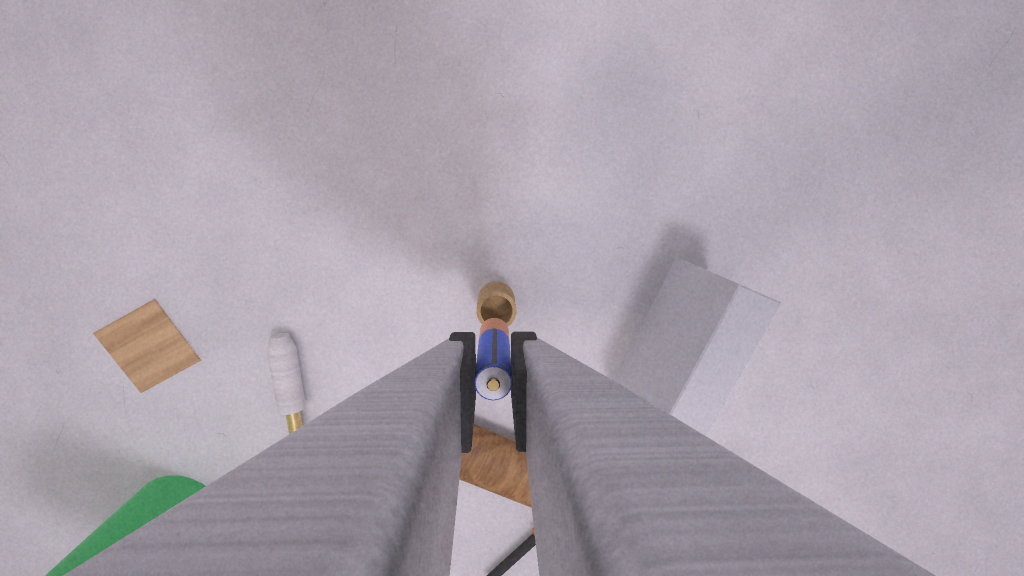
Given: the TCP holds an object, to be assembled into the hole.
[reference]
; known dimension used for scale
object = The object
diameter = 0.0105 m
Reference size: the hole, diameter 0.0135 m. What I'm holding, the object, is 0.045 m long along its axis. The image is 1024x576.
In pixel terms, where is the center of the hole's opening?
(496, 311)
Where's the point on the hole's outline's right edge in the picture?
(512, 310)
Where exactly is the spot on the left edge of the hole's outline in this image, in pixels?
(480, 311)
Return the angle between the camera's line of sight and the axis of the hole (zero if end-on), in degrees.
16
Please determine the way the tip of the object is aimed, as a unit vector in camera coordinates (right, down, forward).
[-0.03, -0.23, 0.97]
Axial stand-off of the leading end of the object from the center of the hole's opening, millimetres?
27.4 mm
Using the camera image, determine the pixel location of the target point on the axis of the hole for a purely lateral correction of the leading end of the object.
(497, 332)
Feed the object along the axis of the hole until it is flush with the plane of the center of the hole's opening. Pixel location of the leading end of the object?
(494, 310)
